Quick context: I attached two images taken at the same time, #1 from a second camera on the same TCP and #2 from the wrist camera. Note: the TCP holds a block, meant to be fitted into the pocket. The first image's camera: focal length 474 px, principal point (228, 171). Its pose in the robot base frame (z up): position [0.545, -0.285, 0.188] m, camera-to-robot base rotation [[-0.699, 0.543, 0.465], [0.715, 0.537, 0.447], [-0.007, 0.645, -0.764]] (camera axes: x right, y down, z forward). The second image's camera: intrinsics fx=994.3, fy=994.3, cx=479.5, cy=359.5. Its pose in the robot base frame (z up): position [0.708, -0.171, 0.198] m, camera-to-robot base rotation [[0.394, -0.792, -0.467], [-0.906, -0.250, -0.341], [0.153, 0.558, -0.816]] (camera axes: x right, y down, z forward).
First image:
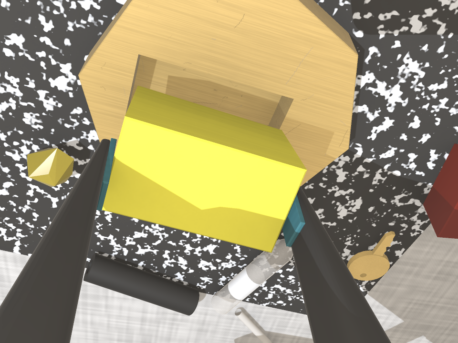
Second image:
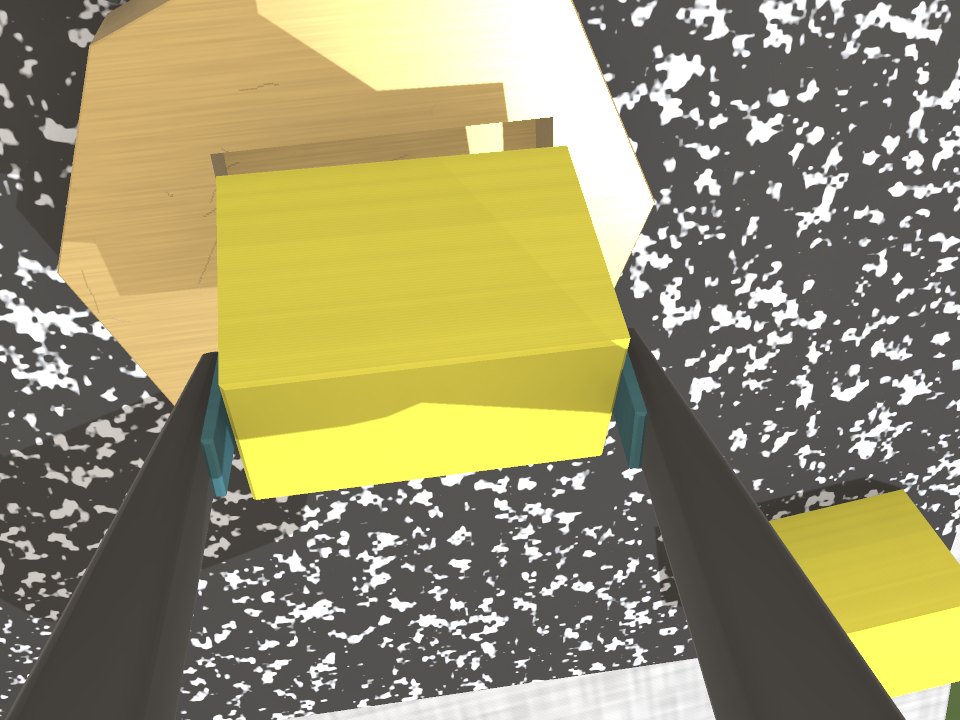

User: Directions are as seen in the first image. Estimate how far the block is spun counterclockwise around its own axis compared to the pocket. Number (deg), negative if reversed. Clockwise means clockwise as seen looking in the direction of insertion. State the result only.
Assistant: -1.9

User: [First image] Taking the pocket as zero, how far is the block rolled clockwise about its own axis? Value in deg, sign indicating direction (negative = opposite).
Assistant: 1.9

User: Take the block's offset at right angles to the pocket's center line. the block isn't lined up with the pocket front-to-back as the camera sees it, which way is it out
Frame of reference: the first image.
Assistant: back, away from the camera

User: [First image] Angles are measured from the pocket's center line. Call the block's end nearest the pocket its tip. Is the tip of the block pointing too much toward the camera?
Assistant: No

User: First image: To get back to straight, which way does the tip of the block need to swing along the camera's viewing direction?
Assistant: Toward the camera
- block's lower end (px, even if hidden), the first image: (199, 145)
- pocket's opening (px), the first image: (205, 114)
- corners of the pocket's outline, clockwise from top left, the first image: (138, 54), (293, 98), (262, 165), (122, 129)
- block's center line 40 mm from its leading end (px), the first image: (203, 185)
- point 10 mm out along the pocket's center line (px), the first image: (204, 128)
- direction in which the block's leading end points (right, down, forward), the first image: [-0.09, -0.38, 0.92]
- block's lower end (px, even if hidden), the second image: (398, 226)
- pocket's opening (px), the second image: (394, 224)
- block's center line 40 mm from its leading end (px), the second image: (427, 404)
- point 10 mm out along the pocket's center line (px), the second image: (398, 247)
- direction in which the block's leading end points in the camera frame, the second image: [-0.17, -0.79, 0.59]
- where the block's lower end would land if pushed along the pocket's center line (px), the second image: (392, 195)
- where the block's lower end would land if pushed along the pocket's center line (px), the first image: (201, 126)
